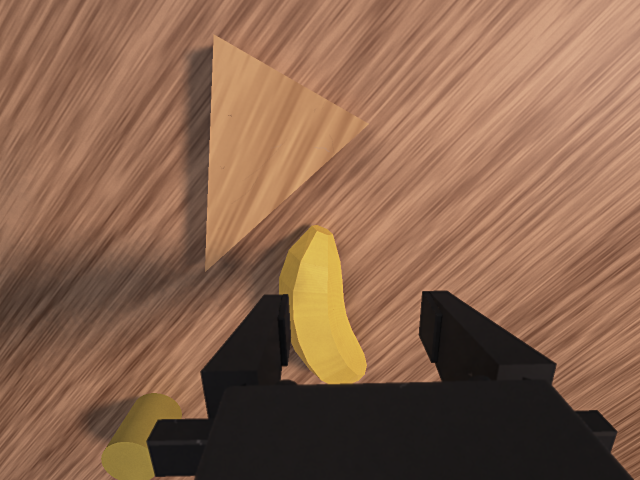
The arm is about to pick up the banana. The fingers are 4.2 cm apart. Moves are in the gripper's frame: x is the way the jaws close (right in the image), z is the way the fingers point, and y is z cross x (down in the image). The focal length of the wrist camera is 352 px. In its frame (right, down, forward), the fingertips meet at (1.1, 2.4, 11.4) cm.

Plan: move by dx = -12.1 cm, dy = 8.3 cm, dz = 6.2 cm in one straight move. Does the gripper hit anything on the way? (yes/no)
no

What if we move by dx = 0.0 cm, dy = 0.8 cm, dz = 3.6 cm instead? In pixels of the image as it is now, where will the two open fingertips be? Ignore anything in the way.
(297, 286) and (396, 284)

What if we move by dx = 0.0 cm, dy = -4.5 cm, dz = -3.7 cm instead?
(260, 208) and (492, 202)
